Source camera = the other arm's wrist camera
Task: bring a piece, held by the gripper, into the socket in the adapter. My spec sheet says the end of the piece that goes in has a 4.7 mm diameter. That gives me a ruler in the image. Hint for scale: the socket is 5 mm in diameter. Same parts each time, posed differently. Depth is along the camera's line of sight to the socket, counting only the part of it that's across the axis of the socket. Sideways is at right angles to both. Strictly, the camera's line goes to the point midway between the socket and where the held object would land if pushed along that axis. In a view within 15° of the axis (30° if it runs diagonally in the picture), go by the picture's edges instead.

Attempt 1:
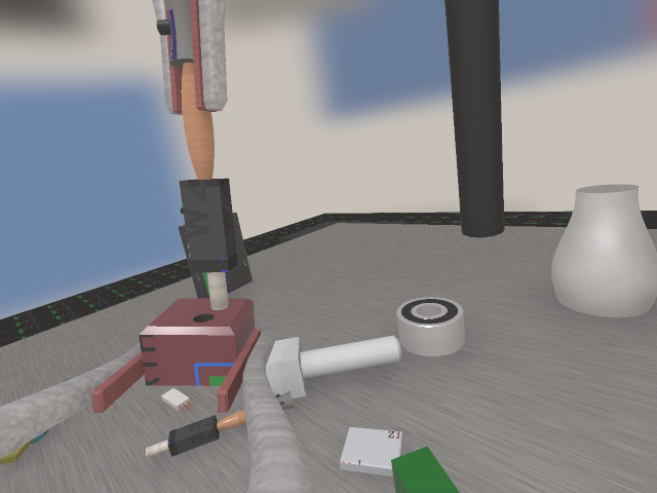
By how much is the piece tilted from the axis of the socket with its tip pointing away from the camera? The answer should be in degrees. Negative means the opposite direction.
-1
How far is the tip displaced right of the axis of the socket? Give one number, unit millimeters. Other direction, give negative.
4.5
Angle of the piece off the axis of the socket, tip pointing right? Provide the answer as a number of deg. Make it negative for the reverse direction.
2
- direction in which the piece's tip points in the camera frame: [0.03, 0.97, 0.24]
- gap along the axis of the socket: 0.2 mm

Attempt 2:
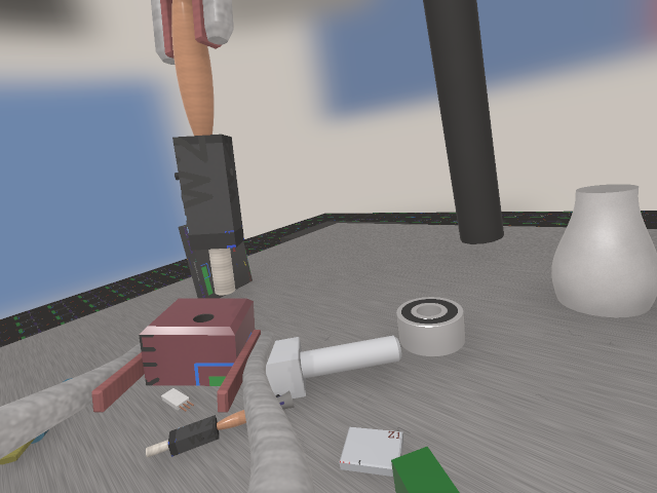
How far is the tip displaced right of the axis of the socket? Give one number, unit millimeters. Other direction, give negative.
5.7
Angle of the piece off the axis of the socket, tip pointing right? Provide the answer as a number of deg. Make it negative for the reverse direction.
3
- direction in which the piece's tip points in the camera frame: [0.06, 0.97, 0.24]
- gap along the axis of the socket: 9.9 mm

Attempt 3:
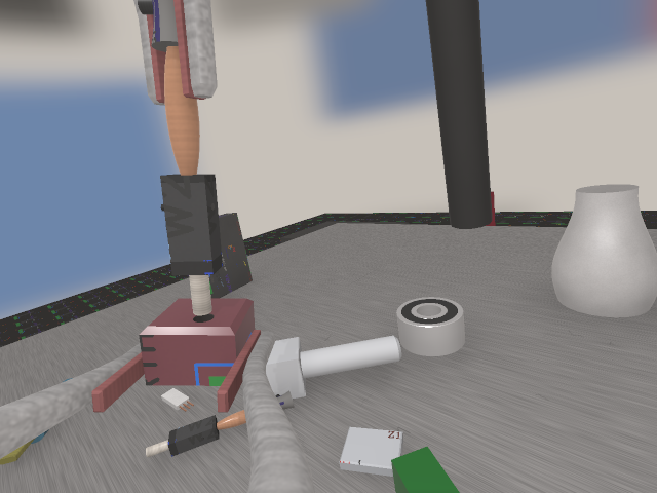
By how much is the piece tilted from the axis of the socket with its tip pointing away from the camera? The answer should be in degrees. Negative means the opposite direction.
0
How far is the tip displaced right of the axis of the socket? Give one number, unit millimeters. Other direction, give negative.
-0.1
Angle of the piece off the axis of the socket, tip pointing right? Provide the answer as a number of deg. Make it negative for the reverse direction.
0
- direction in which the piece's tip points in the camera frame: [0.00, 0.97, 0.24]
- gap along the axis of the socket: 1.7 mm

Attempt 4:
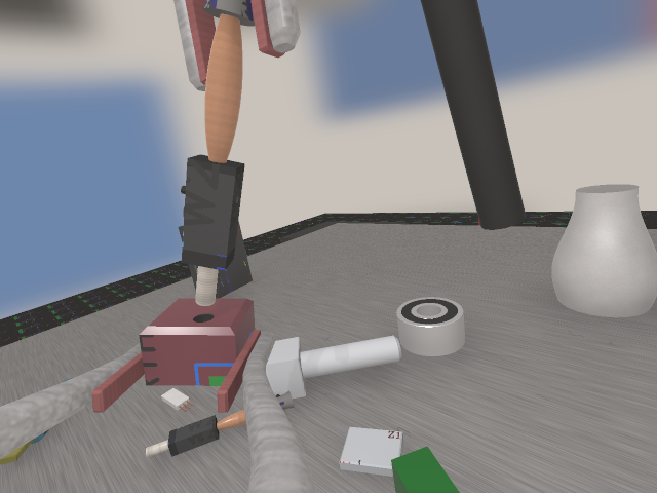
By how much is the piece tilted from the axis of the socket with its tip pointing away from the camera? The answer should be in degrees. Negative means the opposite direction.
11
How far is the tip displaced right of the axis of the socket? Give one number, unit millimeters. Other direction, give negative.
0.8
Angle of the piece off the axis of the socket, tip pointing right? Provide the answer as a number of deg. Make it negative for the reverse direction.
-8
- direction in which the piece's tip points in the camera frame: [-0.20, 0.91, 0.35]
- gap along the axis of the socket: 5.8 mm

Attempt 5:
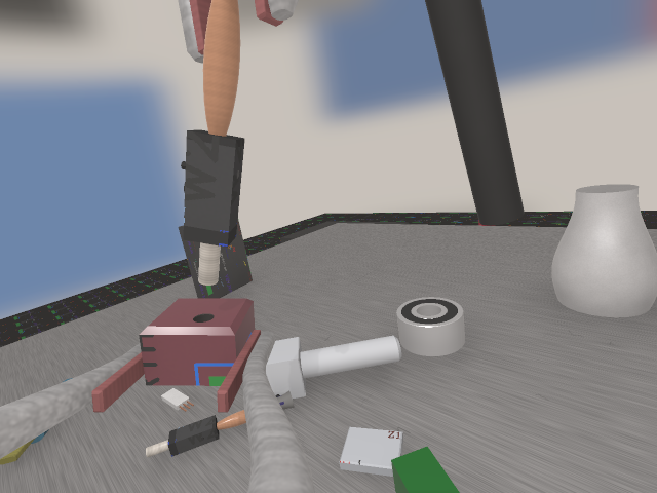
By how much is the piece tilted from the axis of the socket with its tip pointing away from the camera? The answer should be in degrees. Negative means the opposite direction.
10
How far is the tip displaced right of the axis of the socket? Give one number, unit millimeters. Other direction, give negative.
1.9
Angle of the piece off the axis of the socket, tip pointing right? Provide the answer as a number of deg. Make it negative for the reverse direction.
-7
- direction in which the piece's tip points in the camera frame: [-0.18, 0.92, 0.34]
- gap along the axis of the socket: 11.1 mm

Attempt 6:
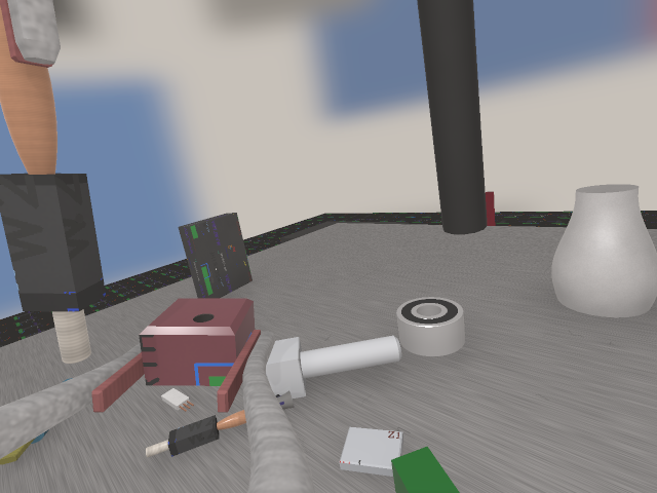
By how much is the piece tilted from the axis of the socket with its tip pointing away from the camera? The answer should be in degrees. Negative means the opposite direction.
0
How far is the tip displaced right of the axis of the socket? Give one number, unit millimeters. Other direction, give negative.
-25.9
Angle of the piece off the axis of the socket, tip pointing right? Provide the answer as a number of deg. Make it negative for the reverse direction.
0
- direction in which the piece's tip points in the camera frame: [-0.01, 0.97, 0.24]
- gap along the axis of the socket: 2.5 mm

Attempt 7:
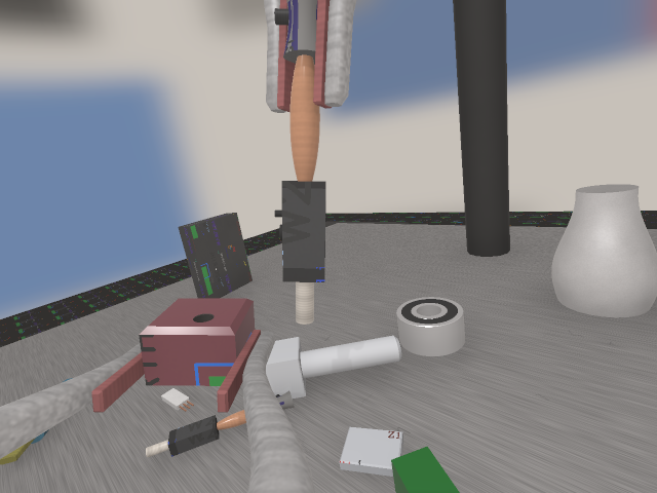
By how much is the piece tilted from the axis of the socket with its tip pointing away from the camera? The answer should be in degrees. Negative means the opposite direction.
-3
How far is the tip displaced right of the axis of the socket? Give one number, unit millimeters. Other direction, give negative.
25.8
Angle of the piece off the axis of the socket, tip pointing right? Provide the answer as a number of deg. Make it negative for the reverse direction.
-1
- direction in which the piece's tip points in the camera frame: [-0.01, 0.98, 0.19]
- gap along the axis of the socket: 0.3 mm

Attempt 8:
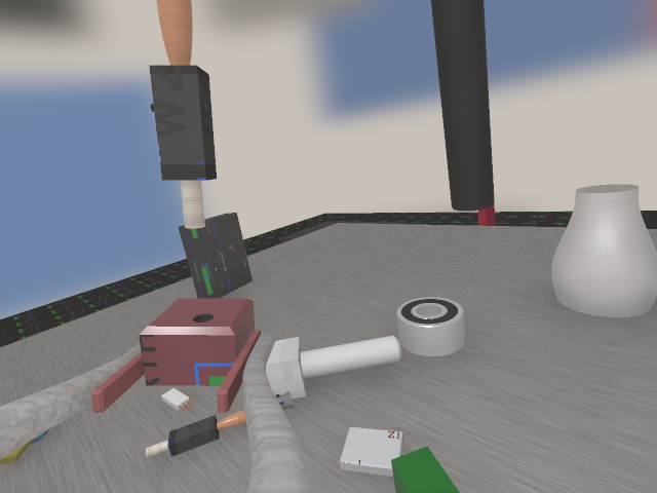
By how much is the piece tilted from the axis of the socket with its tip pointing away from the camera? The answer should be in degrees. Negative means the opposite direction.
0
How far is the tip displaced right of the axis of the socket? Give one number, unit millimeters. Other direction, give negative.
0.0
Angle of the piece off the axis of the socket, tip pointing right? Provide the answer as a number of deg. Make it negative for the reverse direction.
0
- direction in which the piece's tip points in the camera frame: [0.00, 0.97, 0.24]
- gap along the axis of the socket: 24.5 mm
